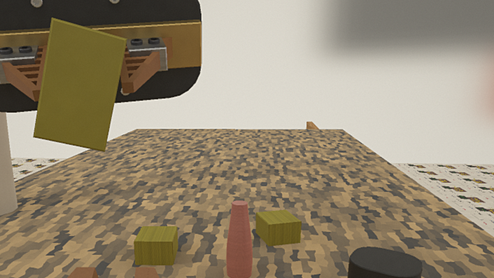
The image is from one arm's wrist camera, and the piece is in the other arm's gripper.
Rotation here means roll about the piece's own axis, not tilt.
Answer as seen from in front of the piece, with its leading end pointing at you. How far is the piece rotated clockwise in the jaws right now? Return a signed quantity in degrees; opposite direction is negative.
+19
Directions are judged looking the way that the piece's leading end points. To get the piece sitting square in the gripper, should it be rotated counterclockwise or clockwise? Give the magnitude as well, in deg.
19° clockwise
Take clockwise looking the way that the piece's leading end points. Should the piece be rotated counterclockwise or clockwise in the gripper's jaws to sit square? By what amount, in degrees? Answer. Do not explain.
19° clockwise
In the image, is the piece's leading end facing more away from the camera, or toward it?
Toward
